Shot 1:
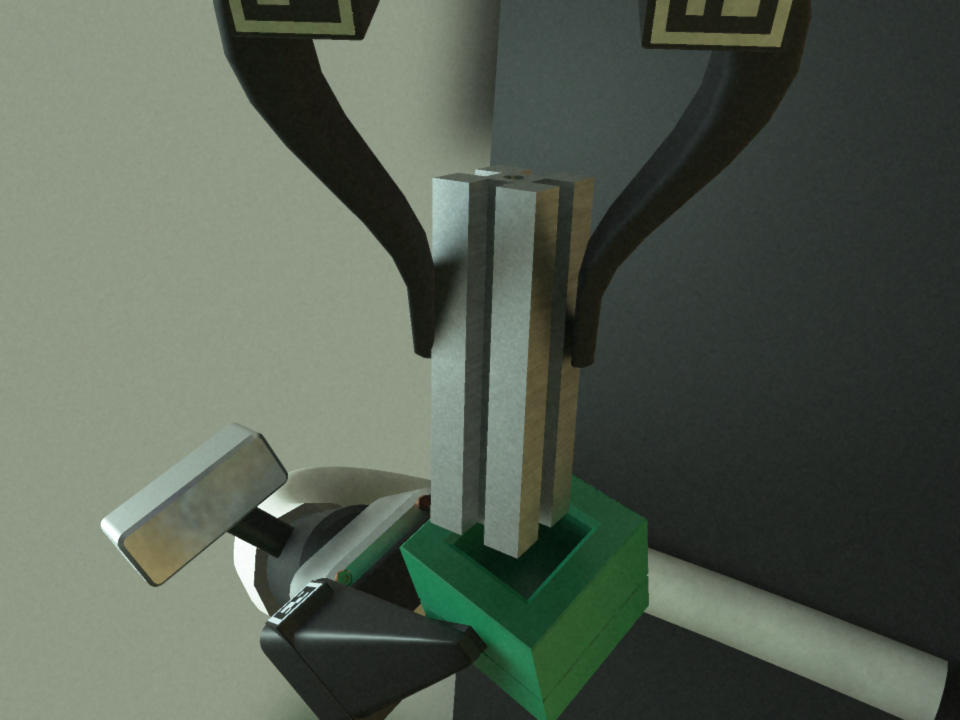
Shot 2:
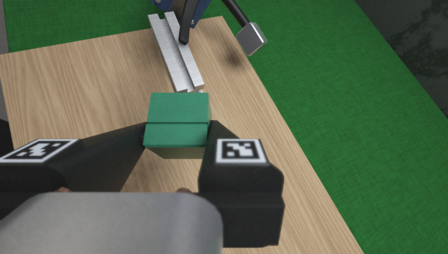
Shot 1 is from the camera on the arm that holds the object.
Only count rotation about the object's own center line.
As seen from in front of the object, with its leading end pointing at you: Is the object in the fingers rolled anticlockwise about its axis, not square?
yes
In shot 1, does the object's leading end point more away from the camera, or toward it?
away
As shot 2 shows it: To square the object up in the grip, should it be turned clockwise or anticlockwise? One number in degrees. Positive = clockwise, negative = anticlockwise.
+28
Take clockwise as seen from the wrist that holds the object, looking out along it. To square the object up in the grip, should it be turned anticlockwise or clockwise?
anticlockwise
